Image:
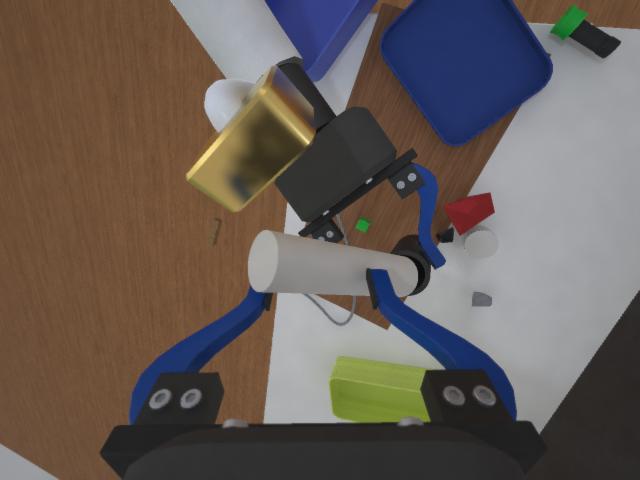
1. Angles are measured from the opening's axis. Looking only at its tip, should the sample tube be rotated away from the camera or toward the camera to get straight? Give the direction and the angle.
Toward the camera, 8°
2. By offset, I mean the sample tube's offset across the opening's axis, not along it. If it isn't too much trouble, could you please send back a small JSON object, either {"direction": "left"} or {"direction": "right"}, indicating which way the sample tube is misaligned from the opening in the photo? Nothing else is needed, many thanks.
{"direction": "left"}
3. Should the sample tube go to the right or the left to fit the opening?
It should go to the right.
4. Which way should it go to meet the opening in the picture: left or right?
Right
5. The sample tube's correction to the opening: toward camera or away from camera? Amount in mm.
Away from camera, 3.3 mm.
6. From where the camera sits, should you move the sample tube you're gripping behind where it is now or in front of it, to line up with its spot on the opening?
Behind
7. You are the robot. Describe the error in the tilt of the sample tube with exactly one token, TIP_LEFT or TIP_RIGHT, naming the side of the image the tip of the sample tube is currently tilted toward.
TIP_RIGHT
